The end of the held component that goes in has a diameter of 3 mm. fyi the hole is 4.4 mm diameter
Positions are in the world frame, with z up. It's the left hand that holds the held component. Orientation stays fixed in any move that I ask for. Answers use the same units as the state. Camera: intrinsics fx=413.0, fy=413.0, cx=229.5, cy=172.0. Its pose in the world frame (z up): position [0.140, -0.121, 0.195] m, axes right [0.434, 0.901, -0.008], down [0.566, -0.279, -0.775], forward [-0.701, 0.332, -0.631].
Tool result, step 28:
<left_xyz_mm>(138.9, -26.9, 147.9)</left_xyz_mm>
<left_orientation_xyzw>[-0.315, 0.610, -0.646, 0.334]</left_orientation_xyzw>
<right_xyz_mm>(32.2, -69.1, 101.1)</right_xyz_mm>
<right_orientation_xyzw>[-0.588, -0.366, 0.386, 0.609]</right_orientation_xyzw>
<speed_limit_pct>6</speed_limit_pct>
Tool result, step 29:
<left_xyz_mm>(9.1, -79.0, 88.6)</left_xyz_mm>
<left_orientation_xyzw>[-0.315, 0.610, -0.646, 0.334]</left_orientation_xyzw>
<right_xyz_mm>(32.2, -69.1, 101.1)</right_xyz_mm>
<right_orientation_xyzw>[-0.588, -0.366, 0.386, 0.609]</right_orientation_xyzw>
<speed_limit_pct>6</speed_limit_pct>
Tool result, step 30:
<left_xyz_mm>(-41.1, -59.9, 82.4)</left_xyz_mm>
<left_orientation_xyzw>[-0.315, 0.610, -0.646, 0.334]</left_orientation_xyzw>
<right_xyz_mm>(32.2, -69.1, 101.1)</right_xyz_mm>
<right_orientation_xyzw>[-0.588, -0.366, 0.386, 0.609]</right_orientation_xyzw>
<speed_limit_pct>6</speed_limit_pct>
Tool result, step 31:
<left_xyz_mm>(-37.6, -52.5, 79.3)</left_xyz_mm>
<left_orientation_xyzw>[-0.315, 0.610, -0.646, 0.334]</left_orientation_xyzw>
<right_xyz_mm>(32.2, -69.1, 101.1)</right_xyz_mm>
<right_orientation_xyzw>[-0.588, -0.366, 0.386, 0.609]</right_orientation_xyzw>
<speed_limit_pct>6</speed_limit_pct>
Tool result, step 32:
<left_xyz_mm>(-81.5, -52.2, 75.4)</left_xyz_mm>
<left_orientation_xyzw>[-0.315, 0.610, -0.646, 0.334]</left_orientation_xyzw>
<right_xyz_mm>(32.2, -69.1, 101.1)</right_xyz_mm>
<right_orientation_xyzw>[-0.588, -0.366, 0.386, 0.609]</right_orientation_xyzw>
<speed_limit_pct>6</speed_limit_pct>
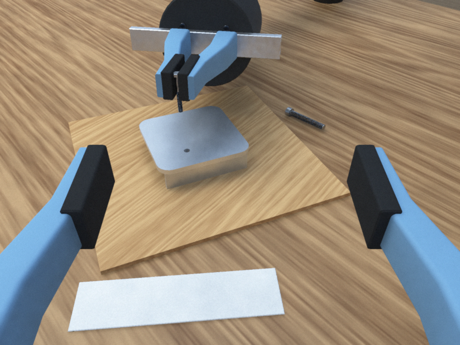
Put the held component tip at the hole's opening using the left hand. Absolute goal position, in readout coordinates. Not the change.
(-85.0, -49.2, 40.6)
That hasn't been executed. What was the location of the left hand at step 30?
(-41.1, -59.9, 82.4)
